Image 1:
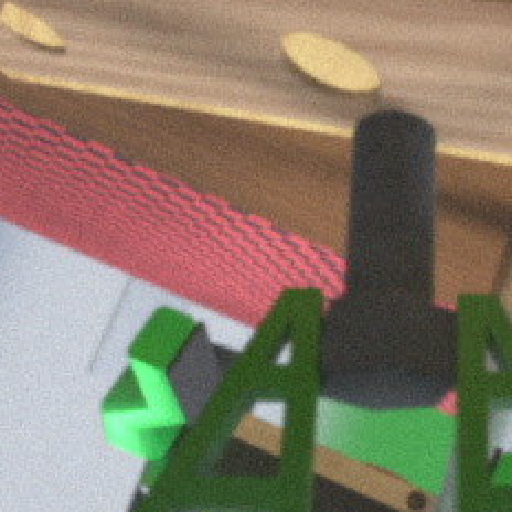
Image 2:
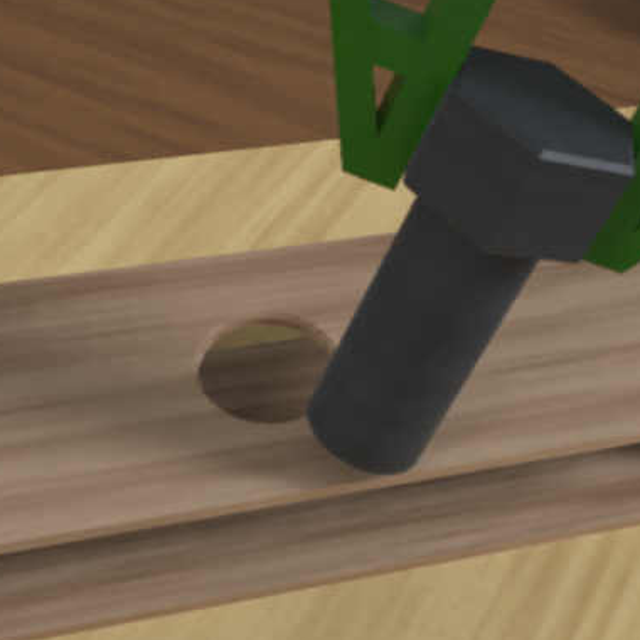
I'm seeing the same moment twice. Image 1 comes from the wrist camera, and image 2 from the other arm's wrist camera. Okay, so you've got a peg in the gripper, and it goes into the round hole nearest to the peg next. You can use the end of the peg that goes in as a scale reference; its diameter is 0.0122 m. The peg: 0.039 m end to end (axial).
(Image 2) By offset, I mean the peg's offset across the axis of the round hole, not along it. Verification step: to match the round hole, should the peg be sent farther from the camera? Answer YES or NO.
YES
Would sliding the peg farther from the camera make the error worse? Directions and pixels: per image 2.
No
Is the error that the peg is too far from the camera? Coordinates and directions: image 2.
No
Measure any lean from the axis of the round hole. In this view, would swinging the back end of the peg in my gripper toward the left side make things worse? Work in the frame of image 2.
No
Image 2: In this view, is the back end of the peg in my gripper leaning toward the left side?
No
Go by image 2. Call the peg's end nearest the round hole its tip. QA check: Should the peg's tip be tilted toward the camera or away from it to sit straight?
The tip should be tilted 10° away from the camera.
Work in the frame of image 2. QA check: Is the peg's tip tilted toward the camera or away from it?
The tip is tilted 10° toward the camera.
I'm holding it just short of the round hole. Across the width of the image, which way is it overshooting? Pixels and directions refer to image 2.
To the right.
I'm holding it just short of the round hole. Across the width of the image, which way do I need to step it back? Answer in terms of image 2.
To the left.
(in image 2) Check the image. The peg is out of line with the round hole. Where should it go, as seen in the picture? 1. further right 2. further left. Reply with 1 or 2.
2
